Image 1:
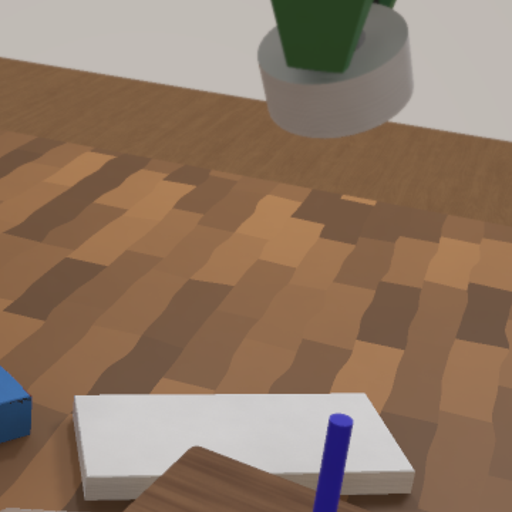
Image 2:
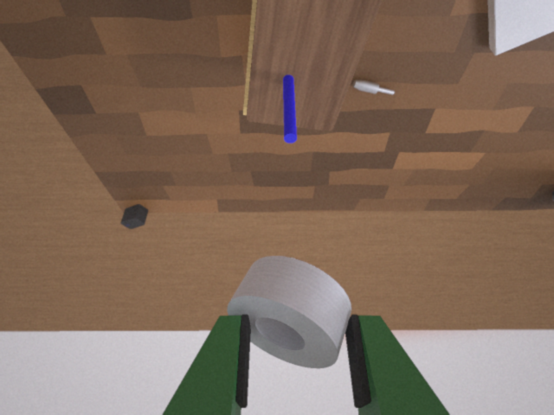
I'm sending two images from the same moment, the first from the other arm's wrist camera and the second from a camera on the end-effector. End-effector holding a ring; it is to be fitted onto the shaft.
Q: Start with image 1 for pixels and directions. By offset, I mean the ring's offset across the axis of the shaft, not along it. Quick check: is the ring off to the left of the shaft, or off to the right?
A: It's off to the left.

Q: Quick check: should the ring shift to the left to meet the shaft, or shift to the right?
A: It should shift to the right.

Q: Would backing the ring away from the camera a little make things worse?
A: Yes

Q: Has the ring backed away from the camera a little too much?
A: Yes

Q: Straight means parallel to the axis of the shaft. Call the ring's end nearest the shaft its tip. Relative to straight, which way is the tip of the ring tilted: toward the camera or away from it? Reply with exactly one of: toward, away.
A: away

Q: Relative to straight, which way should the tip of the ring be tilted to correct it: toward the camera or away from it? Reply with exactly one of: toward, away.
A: toward

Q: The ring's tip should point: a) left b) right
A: a

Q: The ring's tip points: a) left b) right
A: b
